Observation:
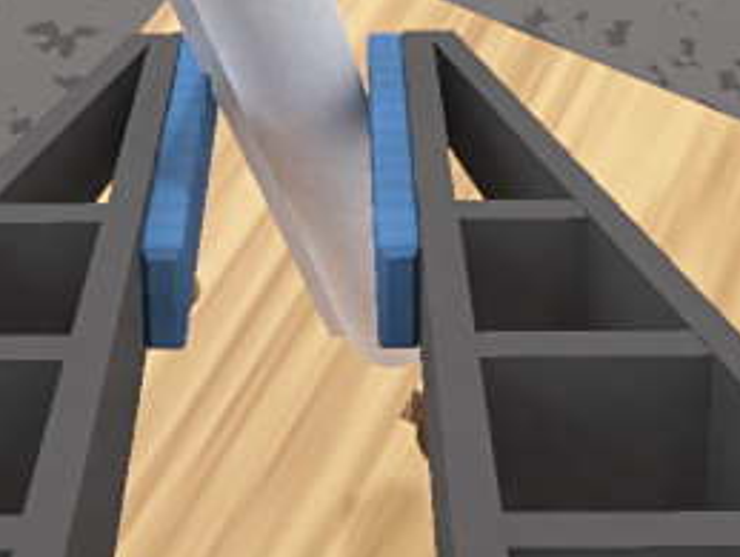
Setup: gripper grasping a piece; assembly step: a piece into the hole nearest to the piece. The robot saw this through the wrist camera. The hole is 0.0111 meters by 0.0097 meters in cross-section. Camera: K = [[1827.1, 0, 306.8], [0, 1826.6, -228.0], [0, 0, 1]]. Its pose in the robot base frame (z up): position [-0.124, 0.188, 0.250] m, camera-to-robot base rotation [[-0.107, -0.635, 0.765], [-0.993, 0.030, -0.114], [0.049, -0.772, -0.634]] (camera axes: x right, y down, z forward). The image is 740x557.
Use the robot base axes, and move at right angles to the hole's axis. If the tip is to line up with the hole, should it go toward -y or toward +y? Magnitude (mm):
-y, 7.4 mm
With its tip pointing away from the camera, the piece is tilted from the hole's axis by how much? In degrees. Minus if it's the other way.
15
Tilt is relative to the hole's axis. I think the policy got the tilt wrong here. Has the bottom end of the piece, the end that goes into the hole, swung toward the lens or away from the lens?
away
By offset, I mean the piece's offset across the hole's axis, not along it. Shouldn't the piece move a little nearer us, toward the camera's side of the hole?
Yes
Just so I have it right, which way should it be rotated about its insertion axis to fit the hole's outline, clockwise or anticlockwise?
Clockwise
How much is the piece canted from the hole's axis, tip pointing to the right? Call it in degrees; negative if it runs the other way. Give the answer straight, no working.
11
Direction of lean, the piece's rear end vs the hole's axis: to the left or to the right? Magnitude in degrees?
left, 11°
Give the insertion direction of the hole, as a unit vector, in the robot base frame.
[0.00, 0.00, -1.00]
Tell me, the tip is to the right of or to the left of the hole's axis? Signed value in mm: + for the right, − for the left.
-8.1
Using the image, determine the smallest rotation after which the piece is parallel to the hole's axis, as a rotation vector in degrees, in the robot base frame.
[15, 11, 0]
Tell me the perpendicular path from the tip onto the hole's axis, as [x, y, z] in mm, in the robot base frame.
[-3.6, -7.4, 0.0]
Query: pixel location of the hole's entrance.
(467, 432)
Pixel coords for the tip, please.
(393, 321)
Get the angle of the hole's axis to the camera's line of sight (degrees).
32°
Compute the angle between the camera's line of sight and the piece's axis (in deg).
23°
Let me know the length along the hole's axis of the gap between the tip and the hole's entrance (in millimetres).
13.1 mm
